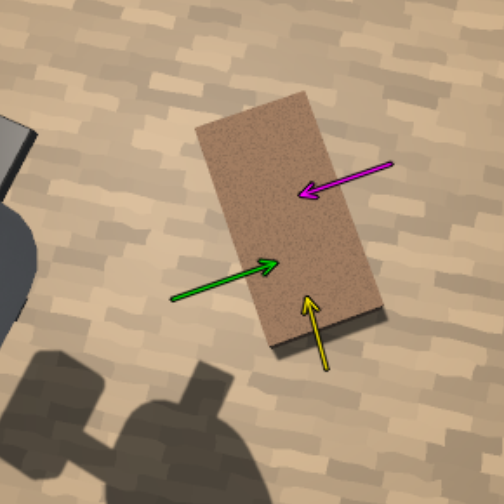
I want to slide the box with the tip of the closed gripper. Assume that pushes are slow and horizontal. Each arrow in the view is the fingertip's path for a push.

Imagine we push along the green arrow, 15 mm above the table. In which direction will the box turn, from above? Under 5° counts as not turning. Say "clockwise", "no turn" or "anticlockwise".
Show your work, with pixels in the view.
The push goes from (172, 299) to (275, 263).
In the view, it goes mostly right.
The center of mass is at (288, 219).
The push's line passes below the center of mass.
Pushing right, below the center of mass, turns it counterclockwise.
Answer: anticlockwise
